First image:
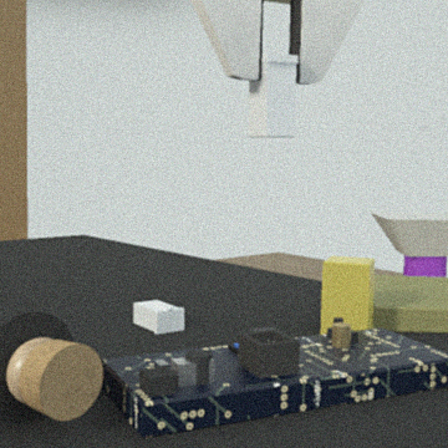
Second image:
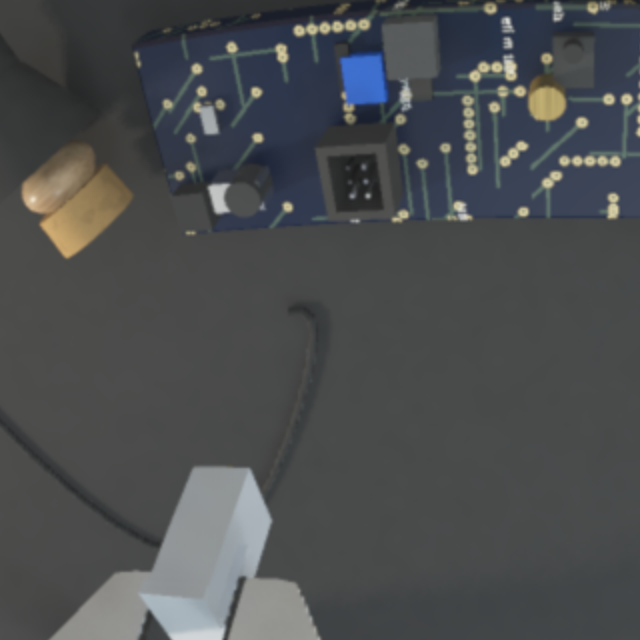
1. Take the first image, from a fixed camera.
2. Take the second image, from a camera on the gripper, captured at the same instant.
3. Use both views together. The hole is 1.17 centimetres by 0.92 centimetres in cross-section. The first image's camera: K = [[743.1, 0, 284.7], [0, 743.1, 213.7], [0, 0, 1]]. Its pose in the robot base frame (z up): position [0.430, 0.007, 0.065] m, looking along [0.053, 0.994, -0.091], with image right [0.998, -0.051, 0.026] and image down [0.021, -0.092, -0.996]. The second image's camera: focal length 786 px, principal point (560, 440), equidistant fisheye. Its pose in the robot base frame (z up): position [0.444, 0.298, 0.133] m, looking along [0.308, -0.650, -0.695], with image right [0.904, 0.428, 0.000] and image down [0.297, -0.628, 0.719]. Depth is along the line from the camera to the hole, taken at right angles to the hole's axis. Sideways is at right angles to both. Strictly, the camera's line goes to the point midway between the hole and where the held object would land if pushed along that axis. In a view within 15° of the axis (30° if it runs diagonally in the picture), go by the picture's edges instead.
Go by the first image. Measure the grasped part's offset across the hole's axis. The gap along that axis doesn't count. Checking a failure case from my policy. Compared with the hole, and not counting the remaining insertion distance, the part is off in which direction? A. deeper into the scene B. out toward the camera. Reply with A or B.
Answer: B

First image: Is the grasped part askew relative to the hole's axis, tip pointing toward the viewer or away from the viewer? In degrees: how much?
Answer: 1° away
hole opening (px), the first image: (268, 337)
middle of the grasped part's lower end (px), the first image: (271, 137)
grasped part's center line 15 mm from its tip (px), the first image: (271, 81)
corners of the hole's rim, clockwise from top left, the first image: (246, 334), (273, 331), (291, 340), (263, 343)
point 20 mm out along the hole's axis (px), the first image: (270, 271)
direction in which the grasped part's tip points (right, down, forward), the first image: [-0.01, 0.99, 0.10]
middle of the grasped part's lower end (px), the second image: (233, 492)
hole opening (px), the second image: (355, 183)
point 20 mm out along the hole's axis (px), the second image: (329, 241)
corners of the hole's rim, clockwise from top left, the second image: (326, 156), (376, 153), (384, 210), (336, 212)
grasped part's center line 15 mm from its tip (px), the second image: (202, 581)
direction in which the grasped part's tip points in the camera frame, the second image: [0.02, -0.72, 0.69]
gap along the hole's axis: 59.5 mm
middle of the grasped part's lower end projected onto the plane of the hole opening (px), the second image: (324, 255)
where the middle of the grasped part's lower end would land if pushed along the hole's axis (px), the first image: (266, 353)
